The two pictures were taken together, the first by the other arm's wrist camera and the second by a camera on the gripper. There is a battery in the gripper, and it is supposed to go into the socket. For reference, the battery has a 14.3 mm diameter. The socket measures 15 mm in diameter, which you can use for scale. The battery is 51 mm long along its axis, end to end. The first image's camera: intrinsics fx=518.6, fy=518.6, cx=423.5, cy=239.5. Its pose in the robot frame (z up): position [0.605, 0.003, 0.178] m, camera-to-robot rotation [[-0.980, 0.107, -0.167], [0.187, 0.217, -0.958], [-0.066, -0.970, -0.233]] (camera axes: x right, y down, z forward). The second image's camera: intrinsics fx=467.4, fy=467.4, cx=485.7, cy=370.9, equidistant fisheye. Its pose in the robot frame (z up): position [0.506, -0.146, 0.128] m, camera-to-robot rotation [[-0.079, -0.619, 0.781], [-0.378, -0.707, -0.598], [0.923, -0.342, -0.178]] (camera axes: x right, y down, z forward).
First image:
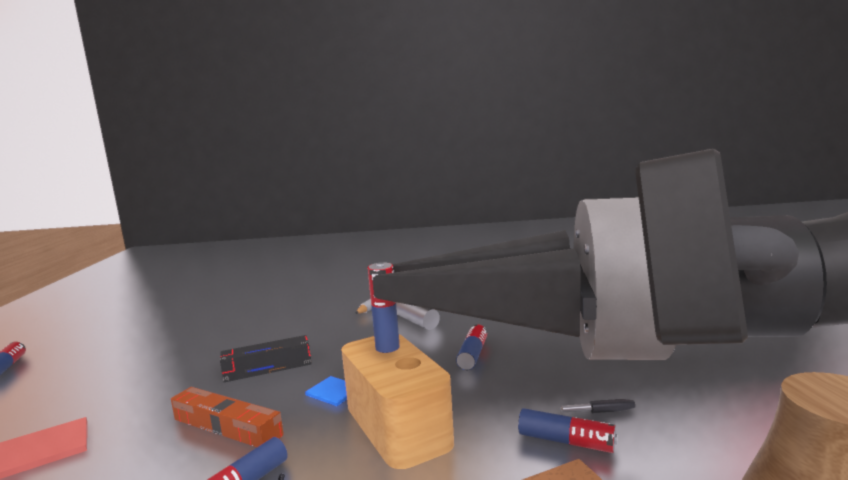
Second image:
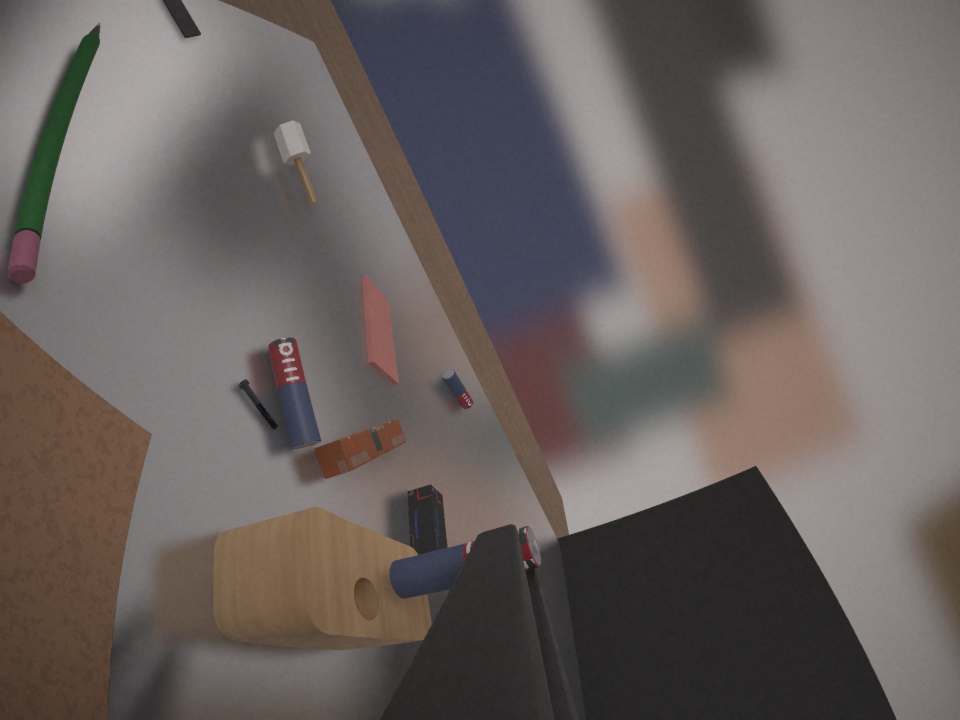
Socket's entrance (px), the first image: [408, 363]
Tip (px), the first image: [387, 347]
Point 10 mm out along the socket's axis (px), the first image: [406, 347]
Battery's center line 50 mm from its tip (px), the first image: [380, 265]
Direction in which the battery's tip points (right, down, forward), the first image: [0.07, 0.97, 0.23]
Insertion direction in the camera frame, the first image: [0.07, 0.97, 0.23]
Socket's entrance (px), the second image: [366, 599]
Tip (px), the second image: [399, 579]
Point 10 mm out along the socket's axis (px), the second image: [392, 594]
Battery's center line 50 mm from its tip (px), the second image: [534, 546]
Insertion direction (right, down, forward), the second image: [-0.92, 0.34, 0.18]
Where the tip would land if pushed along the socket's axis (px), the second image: [382, 583]
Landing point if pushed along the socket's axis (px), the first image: [388, 359]
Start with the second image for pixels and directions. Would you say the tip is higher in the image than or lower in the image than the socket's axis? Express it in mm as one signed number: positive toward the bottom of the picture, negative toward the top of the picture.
-4.5
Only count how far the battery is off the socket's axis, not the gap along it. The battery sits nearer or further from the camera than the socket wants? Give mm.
Further, 12.6 mm.
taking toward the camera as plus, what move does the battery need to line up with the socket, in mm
+12.6 mm
